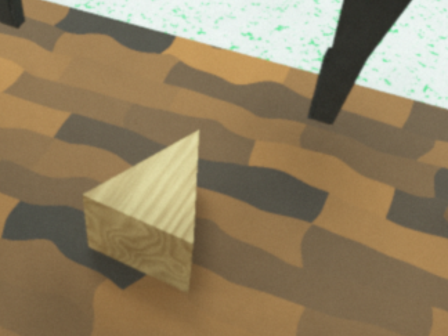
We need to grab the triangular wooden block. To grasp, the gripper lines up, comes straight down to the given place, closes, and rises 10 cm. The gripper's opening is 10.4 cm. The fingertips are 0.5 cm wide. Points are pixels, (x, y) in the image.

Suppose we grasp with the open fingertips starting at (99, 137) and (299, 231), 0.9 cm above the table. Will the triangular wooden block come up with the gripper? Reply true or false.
true
